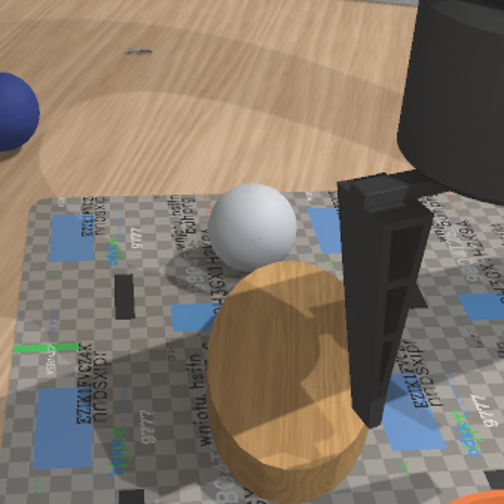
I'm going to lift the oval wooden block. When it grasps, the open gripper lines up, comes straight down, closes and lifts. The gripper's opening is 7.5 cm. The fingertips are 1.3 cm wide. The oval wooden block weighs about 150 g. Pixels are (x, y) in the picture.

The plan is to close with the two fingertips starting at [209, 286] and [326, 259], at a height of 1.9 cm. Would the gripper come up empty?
Yes
